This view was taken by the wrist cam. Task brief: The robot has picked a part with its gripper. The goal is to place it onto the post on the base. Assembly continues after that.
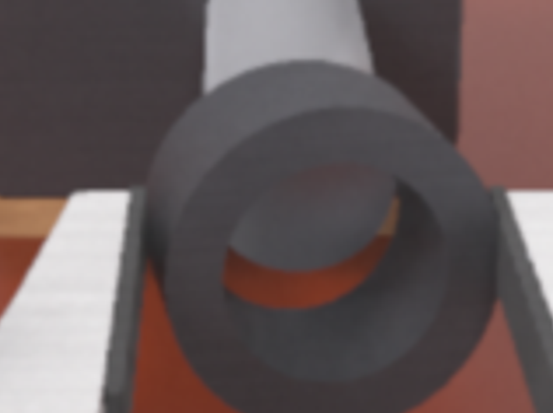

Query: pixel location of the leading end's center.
x=296, y=210
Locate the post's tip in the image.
x=298, y=183
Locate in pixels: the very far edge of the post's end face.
x=305, y=270
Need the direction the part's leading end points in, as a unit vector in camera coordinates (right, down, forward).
[-0.15, -0.19, 0.97]
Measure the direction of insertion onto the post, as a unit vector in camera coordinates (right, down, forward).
[0.02, -0.28, 0.96]
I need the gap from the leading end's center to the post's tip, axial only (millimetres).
2.5
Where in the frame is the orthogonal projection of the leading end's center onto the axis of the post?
x=299, y=196
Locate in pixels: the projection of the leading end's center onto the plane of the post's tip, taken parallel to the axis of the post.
x=295, y=197
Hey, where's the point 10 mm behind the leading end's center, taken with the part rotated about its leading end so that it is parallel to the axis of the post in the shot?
x=301, y=268
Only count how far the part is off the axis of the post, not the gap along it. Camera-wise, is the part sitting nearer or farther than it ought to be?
farther
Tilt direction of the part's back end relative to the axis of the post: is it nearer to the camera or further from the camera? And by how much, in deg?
4° nearer
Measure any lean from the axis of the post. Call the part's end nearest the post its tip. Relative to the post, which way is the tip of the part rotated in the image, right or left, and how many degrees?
Left, 10 degrees
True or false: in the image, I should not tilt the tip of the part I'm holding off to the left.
True
